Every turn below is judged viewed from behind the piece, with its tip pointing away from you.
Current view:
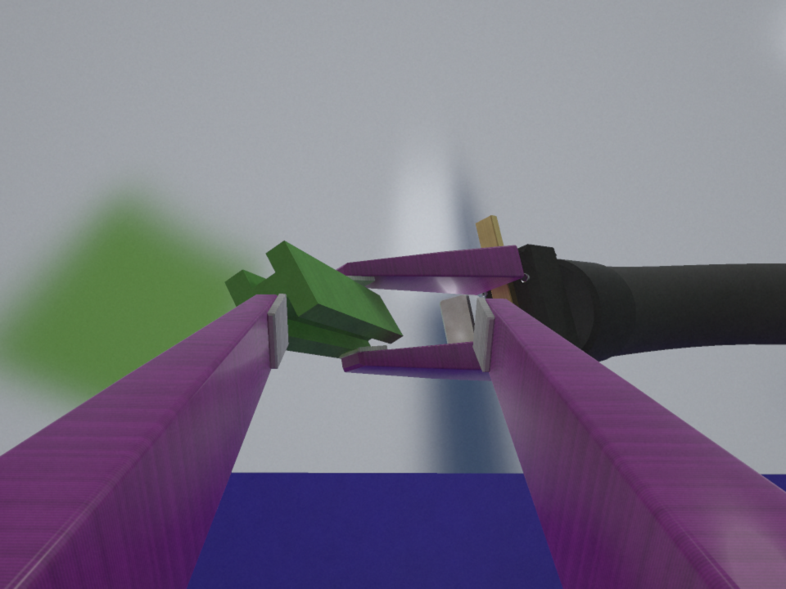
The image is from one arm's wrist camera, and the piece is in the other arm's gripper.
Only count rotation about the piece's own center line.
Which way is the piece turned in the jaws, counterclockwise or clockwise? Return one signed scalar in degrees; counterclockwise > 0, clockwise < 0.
-20
